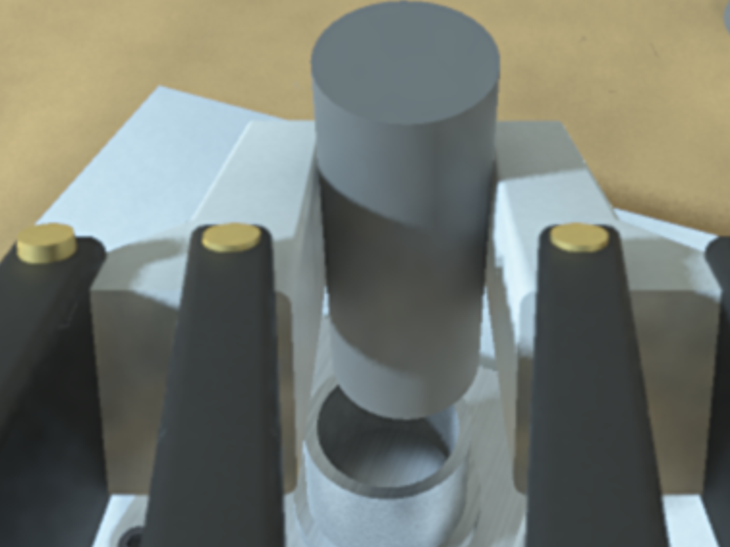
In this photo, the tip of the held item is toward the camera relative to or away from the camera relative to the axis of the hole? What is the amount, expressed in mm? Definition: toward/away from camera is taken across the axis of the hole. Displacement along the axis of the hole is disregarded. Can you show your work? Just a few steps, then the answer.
Bottom at (405, 354), hole at (387, 424)
Gap along the axis ≈ 16.5 mm
Pushed straight in, it lands at (403, 435)
Its miss has a component of 10.2 px toward the camera
Scale that way ≈ 6.38 px/mm
Offset = 10.2 / 6.38 = 1.6 mm
So: Toward, 1.6 mm

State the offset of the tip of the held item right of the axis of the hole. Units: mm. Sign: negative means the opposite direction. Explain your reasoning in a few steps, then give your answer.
Bottom at (405, 354), hole at (387, 424)
Gap along the axis ≈ 16.5 mm
Pushed straight in, it lands at (403, 435)
Its miss has a component of 16.3 px right
Scale that way ≈ 7.56 px/mm
Offset = 16.3 / 7.56 = 2.2 mm
So: +2.2

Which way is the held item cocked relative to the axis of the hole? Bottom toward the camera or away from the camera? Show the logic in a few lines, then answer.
If it were straight, the held item would be seen about 39° from end-on
It's seen about 35° from end-on
Its top leans 39 - 35 = 4° toward the camera, so its bottom points away from the camera
So: Away
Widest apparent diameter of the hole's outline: 142 px
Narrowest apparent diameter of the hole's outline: 119 px
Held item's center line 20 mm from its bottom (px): (405, 248)
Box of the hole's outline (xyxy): [316, 367, 458, 487]
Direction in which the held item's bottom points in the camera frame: [0.00, 0.73, 0.68]
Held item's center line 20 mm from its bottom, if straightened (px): (407, 240)
